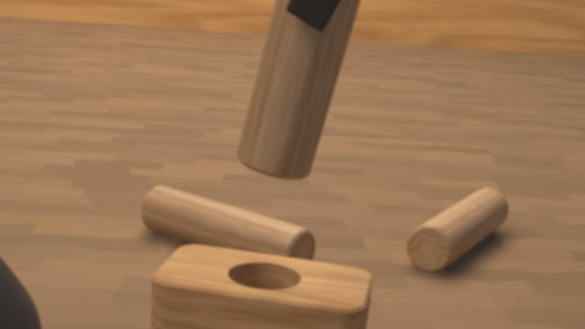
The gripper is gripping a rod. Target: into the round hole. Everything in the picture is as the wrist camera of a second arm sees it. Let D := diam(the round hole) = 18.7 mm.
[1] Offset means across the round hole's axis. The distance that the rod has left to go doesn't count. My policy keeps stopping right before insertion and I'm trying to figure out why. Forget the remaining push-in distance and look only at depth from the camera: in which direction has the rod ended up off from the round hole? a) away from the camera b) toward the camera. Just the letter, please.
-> b

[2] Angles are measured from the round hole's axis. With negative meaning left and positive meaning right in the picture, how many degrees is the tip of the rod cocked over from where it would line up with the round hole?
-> -10°

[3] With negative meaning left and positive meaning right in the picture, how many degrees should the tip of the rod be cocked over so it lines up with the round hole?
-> 10°

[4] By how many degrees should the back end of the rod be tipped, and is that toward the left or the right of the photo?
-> 10°, toward the left.
